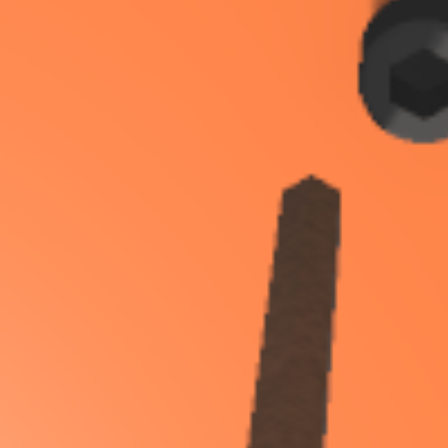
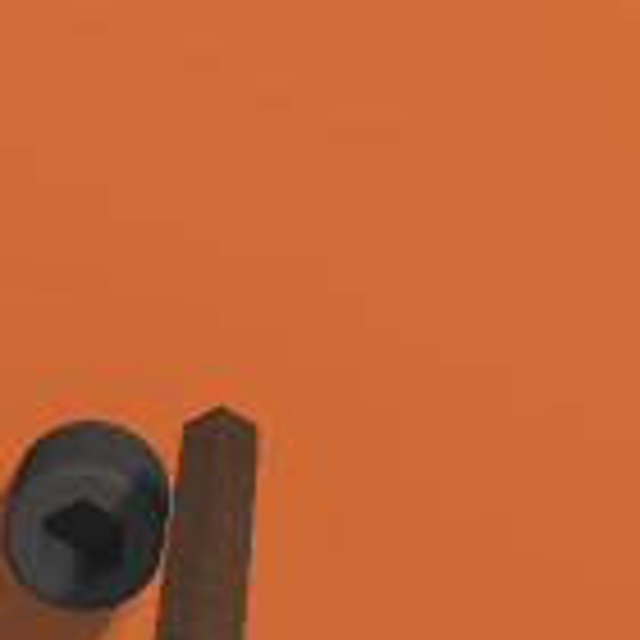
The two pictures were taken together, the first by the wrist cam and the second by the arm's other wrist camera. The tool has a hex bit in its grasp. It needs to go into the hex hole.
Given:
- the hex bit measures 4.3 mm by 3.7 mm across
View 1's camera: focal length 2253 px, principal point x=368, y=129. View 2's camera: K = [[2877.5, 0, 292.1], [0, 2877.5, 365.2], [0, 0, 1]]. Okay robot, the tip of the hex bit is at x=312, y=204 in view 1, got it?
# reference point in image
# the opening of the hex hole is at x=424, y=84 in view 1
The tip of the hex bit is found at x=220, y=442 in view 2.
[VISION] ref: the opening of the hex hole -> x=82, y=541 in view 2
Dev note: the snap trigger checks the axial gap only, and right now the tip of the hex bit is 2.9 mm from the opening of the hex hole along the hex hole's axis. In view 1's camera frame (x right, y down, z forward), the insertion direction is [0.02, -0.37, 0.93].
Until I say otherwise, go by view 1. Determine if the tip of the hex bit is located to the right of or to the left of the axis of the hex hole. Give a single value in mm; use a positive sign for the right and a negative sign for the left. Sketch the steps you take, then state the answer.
Tip at x=312, y=204, hex hole at x=424, y=84
Gap along the axis ≈ 2.9 mm
Pushed straight in, it lands at x=313, y=186
Its miss has a component of 105.2 px to the left
Scale that way ≈ 15.74 px/mm
Offset = 105.2 / 15.74 = 6.7 mm
So: -6.7
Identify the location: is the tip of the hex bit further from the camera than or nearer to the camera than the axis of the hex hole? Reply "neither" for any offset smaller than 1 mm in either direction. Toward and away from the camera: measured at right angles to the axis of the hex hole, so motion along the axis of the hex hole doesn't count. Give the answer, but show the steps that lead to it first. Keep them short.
View 1: tip at x=312, y=204, hex hole at x=424, y=84
View 2: tip at x=220, y=442, hex hole at x=82, y=541
Let g be the gap along the axis, d the offset away from view 1's camera, and s the offset to the right in view 1
s ≈ -6.7 mm
In view 1 it looks 7.4 mm out along the axis: 0.35 g + 0.94 d + 0.06 s = 7.4
In view 2 it looks -6.1 mm out along the axis: 0.43 g - 0.89 d + 0.12 s = -6.1
Solving: g = 2.7 mm, d = 7.3 mm
So: Further
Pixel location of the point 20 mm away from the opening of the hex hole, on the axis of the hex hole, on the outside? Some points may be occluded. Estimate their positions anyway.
x=426, y=211
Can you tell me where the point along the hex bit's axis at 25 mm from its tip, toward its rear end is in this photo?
x=292, y=393
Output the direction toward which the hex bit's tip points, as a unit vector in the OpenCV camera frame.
[0.02, -0.37, 0.93]
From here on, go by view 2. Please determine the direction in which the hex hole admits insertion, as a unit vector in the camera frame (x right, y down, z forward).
[0.02, -0.37, 0.93]
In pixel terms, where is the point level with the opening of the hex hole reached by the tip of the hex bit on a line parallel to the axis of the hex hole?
x=223, y=419
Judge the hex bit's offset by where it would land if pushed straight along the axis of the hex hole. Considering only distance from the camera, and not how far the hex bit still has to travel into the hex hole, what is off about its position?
It is too close to the camera
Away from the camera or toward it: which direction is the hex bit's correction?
Away from the camera.
